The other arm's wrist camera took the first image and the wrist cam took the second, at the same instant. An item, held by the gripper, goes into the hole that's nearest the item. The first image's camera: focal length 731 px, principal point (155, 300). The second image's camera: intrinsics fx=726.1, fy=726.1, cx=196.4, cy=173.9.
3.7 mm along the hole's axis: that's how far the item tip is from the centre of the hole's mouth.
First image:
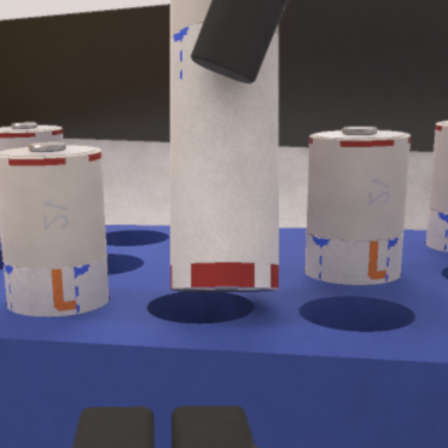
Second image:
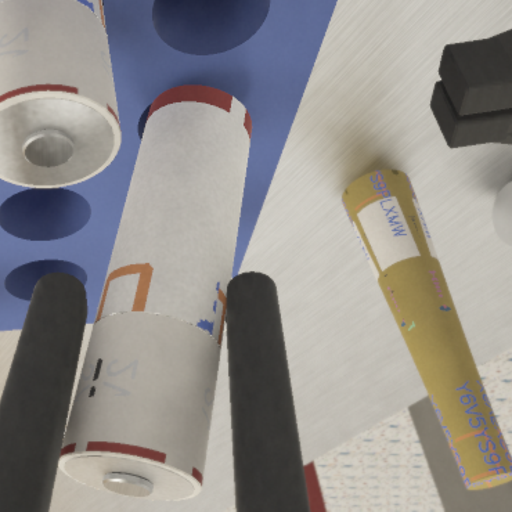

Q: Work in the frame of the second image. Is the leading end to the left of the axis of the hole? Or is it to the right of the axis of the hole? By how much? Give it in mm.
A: 2.6 mm right
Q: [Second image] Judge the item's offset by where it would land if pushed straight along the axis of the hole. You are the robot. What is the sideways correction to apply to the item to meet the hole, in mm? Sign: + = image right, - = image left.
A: -2.6 mm
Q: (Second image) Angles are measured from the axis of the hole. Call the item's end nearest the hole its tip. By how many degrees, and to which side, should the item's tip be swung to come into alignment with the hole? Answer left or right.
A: 18.2 degrees, left
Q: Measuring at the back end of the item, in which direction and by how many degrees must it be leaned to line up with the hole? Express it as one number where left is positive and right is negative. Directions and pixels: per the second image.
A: -18.2°
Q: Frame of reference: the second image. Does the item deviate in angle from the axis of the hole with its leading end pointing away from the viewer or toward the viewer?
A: Away
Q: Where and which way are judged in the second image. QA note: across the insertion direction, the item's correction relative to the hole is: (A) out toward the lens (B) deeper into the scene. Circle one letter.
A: B
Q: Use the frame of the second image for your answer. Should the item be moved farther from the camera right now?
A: Yes
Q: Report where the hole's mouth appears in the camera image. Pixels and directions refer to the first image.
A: (200, 306)
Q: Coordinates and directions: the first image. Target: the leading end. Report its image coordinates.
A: (224, 291)
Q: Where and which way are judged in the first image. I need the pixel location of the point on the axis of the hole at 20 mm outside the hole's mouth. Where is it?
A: (199, 206)
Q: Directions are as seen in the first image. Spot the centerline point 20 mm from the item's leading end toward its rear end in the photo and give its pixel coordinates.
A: (224, 188)
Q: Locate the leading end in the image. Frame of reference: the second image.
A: (200, 120)
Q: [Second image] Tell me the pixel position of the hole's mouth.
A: (188, 124)
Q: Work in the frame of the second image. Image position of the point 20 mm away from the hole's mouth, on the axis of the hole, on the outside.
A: (205, 200)
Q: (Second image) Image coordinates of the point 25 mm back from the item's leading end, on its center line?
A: (180, 222)
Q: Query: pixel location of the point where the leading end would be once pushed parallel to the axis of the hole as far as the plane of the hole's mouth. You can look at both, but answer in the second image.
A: (197, 107)
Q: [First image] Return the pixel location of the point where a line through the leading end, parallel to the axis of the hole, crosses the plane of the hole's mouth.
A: (224, 309)
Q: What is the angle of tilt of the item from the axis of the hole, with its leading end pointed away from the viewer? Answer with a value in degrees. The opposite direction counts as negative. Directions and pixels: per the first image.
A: -18.4
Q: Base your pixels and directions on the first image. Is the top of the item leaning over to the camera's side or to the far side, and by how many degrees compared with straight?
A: To the far side, 18.4 degrees.
